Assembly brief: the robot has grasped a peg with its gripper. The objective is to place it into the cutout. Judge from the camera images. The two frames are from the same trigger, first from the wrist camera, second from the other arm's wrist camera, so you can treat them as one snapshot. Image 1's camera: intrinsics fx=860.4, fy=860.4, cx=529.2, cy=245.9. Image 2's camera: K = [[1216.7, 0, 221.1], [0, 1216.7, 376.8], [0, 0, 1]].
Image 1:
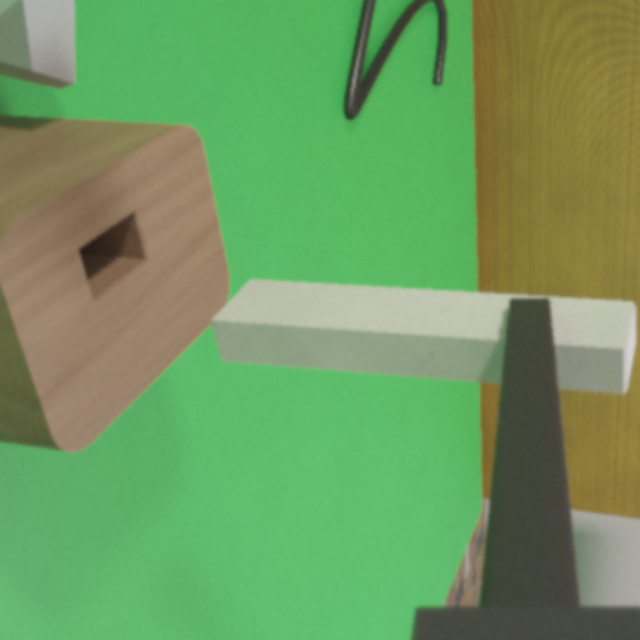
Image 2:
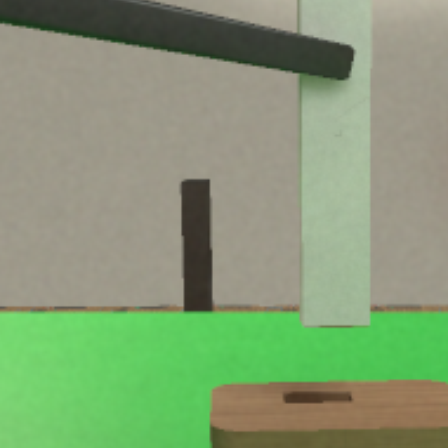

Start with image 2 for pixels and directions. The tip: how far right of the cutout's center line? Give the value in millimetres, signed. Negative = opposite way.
+4

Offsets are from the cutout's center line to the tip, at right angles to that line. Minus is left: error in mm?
4 mm

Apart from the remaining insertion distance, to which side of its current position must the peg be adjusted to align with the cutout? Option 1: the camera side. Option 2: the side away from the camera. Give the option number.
2

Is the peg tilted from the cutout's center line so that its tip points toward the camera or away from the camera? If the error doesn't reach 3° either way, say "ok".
ok
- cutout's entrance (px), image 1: (116, 254)
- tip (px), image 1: (234, 319)
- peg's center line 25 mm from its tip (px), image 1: (339, 326)
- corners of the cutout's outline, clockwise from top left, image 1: (80, 249), (135, 212), (147, 259), (95, 300)
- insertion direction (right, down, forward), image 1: [-0.98, -0.08, 0.19]
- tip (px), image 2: (334, 324)
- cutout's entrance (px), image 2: (318, 396)
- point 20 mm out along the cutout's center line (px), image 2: (317, 326)
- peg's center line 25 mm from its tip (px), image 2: (334, 228)
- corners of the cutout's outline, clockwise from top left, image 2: (283, 392), (349, 391), (353, 401), (285, 402)
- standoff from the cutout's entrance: 23 mm
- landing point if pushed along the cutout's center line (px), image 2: (334, 410)
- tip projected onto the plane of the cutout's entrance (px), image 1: (140, 309)
